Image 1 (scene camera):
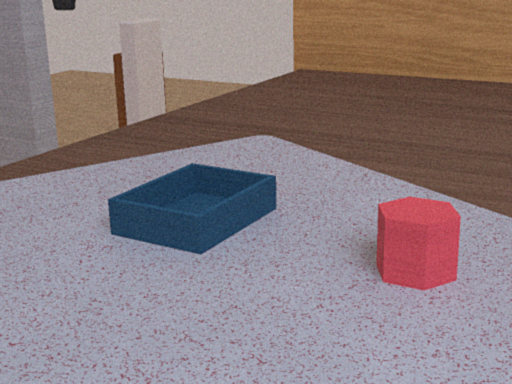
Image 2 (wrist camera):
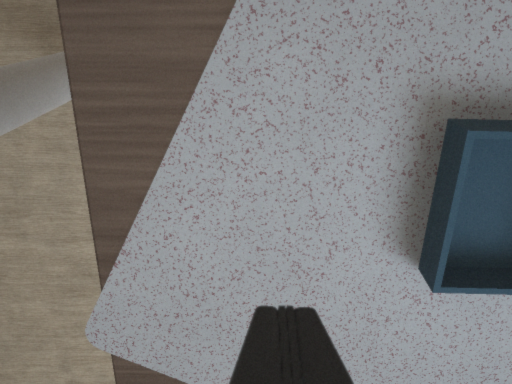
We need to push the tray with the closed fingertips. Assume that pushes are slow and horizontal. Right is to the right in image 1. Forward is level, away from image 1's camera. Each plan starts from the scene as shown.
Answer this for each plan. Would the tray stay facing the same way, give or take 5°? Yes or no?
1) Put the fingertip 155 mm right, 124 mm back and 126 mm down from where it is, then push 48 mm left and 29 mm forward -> Yes
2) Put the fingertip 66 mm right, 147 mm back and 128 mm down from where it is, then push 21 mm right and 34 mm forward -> Yes
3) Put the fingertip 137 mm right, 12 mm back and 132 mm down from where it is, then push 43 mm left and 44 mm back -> No
